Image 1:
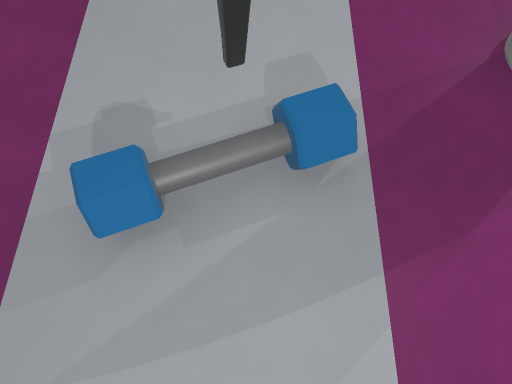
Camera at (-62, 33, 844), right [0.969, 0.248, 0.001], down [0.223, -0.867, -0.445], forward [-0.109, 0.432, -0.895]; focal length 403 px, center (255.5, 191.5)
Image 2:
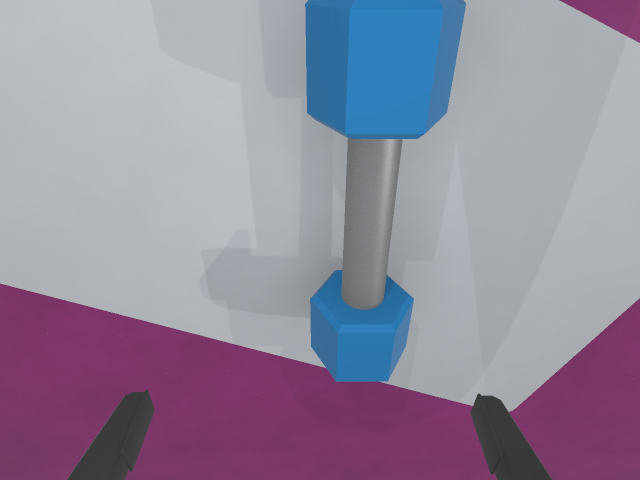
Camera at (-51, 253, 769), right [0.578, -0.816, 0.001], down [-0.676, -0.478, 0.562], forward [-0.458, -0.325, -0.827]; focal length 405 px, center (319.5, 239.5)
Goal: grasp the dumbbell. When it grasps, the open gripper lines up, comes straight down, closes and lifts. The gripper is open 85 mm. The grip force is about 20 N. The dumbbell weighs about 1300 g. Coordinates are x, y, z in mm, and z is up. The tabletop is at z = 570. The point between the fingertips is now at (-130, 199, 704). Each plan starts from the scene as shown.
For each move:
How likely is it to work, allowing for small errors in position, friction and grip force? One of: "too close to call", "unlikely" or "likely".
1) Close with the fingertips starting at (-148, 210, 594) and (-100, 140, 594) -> too close to call
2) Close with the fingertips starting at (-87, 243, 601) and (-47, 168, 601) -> unlikely
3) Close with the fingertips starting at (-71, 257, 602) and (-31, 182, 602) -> unlikely
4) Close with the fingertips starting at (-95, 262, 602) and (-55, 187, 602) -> unlikely
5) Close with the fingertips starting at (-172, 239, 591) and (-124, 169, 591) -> unlikely
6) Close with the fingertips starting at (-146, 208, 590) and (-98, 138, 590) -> likely
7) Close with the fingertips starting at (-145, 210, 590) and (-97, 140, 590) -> likely
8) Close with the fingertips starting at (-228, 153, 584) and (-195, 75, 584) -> unlikely
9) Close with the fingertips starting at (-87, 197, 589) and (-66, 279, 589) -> unlikely
